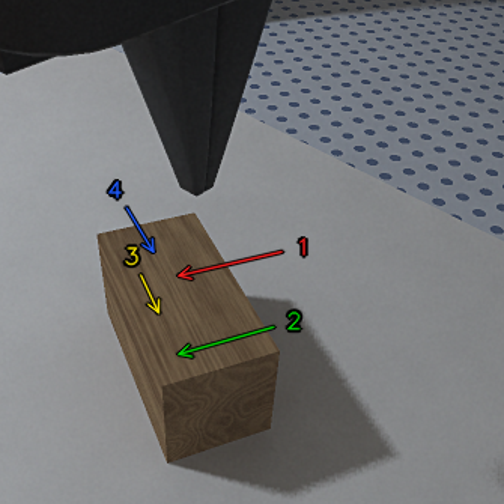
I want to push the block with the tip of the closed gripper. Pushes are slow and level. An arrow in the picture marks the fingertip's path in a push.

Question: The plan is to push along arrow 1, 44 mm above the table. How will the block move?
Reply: It slides, and turns counterclockwise by about 25° (seen from above).

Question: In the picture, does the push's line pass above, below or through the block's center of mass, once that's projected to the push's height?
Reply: Above it

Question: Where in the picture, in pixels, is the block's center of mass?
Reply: (181, 329)

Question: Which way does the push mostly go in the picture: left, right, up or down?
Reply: left

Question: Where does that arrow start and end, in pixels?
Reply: From (282, 251) to (179, 275)
